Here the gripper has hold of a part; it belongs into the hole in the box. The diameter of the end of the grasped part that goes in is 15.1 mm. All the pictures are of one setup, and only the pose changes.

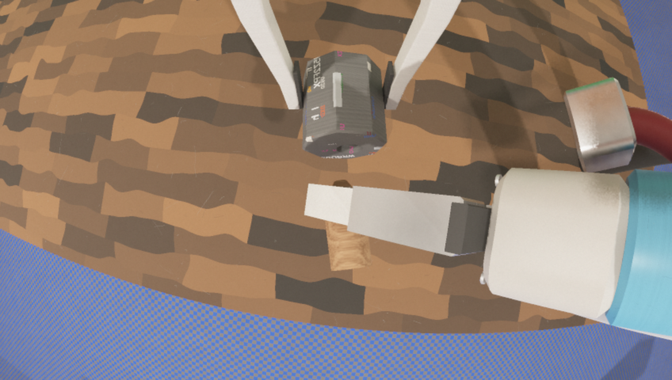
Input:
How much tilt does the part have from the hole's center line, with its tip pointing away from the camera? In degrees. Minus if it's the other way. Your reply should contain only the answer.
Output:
+1

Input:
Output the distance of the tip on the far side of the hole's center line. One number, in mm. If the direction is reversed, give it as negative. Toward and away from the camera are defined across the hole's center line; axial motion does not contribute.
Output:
+6.5

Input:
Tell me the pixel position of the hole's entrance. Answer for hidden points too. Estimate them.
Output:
(349, 148)

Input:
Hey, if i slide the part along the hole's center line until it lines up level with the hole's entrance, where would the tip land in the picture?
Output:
(339, 152)

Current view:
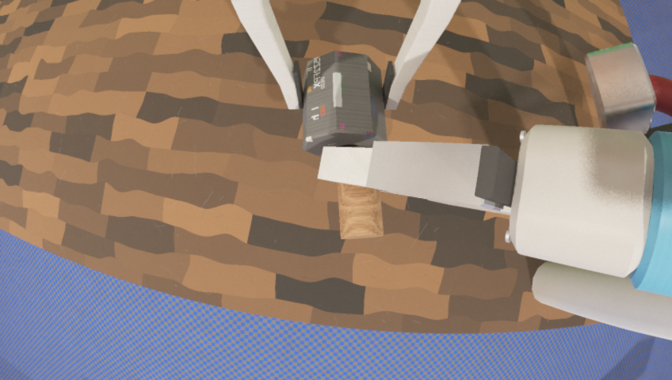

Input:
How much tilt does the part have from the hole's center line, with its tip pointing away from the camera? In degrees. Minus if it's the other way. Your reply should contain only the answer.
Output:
+1

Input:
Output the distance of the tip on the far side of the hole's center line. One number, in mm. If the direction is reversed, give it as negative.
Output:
-2.2

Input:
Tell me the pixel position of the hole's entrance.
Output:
(349, 148)

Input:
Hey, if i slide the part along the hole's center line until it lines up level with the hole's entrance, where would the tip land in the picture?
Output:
(355, 147)

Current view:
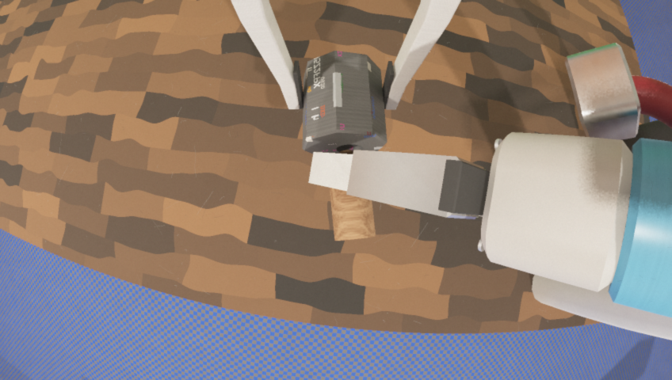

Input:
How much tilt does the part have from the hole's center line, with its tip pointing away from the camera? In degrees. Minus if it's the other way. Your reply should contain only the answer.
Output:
-4

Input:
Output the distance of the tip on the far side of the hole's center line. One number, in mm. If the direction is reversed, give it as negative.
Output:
+1.8

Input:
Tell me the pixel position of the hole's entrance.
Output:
(349, 148)

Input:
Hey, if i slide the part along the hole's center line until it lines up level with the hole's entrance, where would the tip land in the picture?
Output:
(345, 150)

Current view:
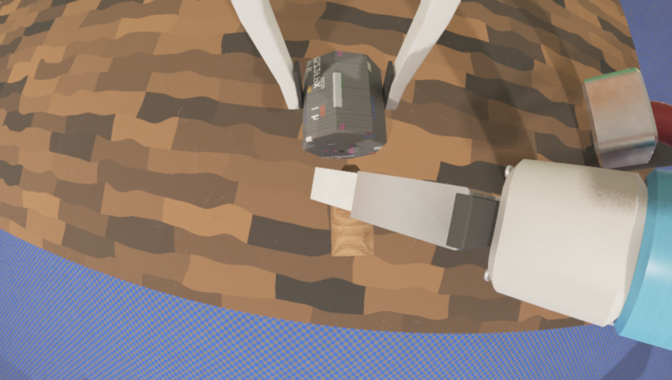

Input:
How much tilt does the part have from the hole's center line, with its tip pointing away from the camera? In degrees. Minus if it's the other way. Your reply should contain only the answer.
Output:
0

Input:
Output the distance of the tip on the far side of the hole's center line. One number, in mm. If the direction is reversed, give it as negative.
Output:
0.0

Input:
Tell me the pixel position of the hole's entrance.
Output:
(349, 148)

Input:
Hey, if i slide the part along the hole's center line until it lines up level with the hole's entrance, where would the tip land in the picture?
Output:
(349, 148)

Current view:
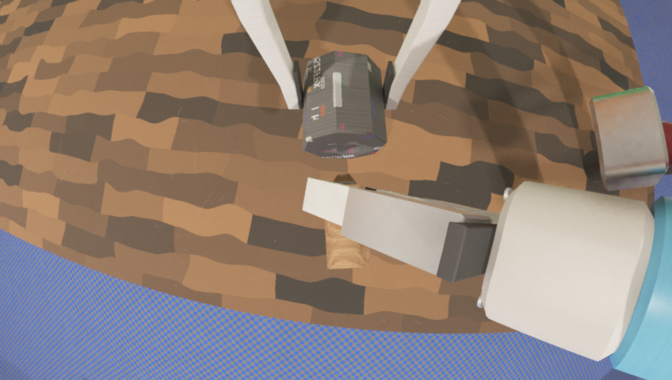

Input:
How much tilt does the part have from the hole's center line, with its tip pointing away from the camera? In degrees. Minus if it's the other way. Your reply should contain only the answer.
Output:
+1

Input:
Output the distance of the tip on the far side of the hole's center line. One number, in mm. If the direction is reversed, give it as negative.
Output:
-4.1

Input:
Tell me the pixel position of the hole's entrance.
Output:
(349, 148)

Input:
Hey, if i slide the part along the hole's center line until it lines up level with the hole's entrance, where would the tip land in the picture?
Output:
(342, 147)
